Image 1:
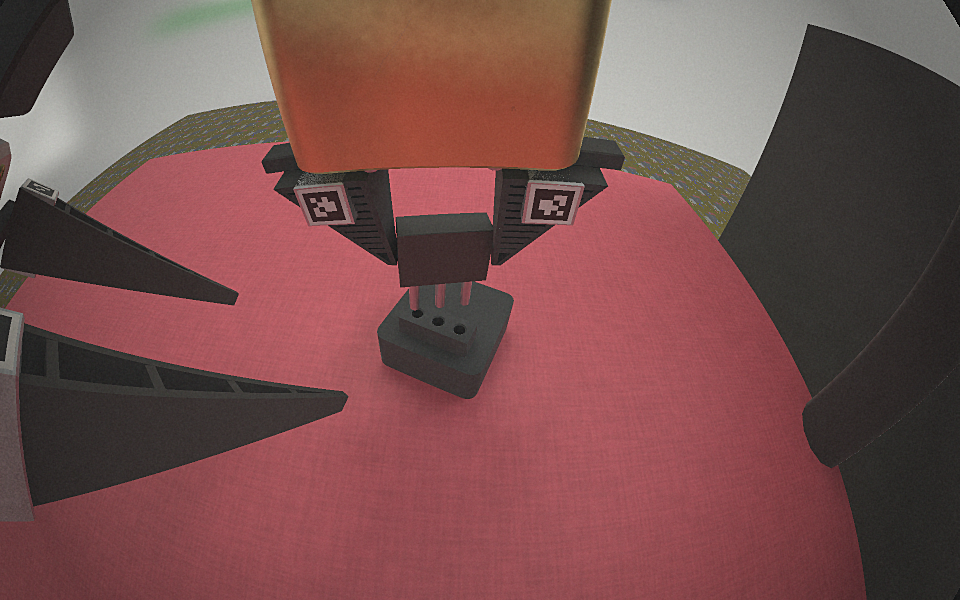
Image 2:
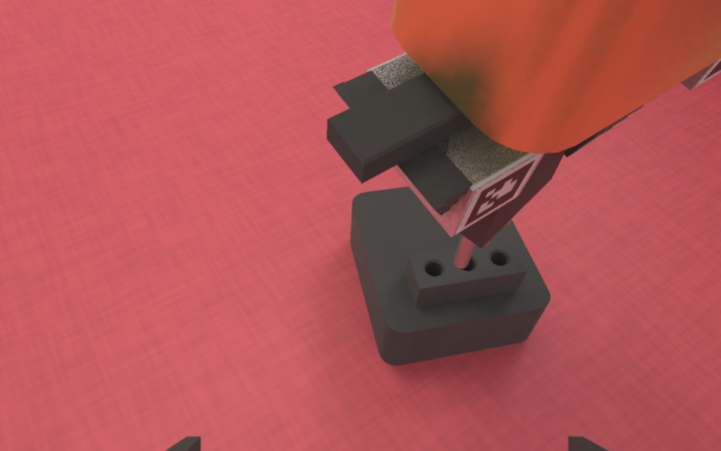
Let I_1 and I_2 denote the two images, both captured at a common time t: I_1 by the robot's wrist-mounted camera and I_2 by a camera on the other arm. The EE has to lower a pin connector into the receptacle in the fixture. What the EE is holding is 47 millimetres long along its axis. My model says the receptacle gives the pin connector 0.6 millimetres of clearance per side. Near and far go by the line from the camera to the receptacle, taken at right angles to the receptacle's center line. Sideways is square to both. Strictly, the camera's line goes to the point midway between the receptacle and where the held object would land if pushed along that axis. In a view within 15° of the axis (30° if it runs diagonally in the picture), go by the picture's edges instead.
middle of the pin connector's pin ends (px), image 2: [482, 240]
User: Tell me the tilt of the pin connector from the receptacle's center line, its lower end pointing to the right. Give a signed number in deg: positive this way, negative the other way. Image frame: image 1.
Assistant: 0
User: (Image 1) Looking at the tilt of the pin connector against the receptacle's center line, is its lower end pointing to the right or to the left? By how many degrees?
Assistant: 0 degrees
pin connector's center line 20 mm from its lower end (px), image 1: [441, 273]
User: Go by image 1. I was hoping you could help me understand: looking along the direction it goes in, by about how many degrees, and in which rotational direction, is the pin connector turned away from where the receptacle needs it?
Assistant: 34° counterclockwise
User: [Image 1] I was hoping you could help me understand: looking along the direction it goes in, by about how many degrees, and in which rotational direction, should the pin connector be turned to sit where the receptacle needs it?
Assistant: 34° clockwise
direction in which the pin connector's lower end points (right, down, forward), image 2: [-0.06, 0.61, 0.79]
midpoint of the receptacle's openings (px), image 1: [438, 320]
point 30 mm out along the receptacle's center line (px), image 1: [440, 276]
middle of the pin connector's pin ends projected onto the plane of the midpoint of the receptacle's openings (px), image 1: [438, 324]
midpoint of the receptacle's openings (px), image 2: [467, 262]
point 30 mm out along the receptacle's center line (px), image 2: [487, 204]
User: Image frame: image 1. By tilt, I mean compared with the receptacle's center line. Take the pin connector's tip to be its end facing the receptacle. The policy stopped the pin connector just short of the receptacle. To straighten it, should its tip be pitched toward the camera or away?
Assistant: Its tip should be pitched toward the camera.
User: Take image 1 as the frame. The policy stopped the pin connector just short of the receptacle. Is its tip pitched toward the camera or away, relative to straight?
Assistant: Its tip is pitched away from the camera.
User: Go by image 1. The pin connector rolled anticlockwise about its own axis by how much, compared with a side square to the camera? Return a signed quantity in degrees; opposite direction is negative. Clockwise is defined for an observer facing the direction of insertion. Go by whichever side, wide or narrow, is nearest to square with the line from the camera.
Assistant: 11
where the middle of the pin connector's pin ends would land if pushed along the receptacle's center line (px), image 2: [473, 267]
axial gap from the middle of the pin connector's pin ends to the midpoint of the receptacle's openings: 15 mm
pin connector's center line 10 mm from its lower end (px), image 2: [490, 221]
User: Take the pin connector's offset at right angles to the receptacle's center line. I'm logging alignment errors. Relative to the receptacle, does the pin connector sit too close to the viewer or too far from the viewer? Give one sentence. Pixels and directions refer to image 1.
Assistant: It sits too close to the viewer.
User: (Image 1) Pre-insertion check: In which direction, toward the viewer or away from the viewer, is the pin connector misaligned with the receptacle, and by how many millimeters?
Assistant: Toward the viewer, 2 mm
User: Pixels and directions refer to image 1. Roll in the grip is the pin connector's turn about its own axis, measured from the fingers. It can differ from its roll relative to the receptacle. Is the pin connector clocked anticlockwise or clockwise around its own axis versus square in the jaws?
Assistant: anticlockwise
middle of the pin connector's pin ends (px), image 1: [439, 304]
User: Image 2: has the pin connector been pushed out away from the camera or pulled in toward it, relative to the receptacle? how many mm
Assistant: pulled in toward the camera, 1 mm
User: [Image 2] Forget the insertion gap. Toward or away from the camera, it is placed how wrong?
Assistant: Too much toward the camera
